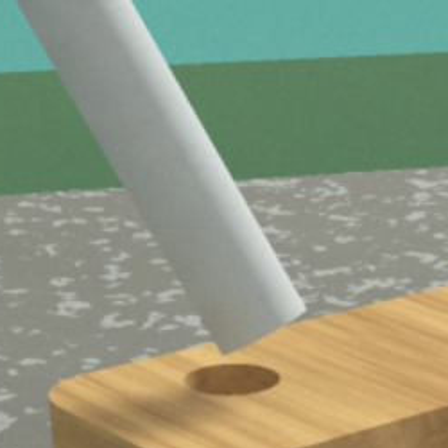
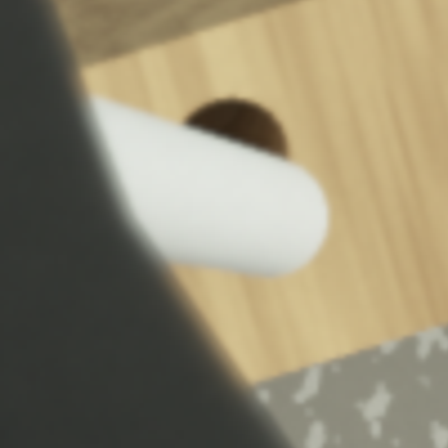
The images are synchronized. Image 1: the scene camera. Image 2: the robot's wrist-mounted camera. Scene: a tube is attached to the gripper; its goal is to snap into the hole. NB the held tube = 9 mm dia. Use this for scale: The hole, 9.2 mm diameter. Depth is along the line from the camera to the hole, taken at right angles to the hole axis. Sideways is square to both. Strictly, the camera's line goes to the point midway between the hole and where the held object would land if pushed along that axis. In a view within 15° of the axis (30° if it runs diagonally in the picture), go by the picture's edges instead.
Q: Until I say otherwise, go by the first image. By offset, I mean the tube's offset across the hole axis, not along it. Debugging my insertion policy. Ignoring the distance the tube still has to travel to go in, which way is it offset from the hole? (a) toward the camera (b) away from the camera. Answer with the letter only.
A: a
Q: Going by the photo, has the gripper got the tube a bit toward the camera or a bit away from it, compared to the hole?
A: A bit toward the camera, 2.7 mm.
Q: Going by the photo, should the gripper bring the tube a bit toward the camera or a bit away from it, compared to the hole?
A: A bit away from the camera, 2.7 mm.
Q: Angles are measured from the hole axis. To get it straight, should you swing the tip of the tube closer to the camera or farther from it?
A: farther
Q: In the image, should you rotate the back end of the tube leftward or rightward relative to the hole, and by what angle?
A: Rightward, 28°
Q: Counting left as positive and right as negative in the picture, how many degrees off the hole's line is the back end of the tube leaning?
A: 28°
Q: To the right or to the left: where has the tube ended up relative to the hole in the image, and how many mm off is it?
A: To the right, 3.2 mm
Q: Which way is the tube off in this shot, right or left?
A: It's off to the right.
